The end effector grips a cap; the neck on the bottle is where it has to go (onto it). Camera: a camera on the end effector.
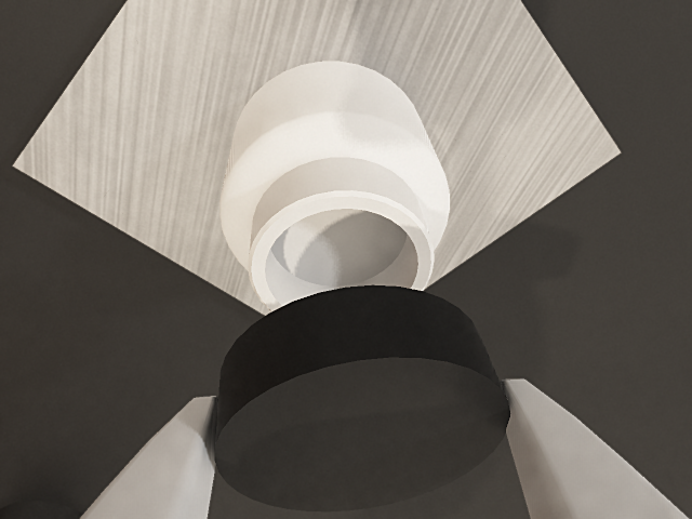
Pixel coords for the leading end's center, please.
(353, 377)

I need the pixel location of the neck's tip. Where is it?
(342, 272)

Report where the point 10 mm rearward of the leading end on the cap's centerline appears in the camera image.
(361, 423)

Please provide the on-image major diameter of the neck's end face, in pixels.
180

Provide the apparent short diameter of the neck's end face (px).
135

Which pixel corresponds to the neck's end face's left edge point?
(253, 281)

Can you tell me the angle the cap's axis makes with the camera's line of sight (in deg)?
56

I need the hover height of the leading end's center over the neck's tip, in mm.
31

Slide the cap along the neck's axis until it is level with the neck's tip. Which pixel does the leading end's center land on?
(342, 272)

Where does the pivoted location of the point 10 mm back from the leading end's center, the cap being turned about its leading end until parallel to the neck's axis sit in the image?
(358, 422)

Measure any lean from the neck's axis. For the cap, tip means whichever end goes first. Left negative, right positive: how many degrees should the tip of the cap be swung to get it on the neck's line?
3°

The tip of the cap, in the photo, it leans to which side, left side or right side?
left

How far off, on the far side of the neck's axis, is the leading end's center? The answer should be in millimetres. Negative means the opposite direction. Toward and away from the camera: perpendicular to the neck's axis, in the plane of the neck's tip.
0

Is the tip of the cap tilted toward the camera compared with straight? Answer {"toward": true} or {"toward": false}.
{"toward": true}

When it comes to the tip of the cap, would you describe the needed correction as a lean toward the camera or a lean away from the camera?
Away

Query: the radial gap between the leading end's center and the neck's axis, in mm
0
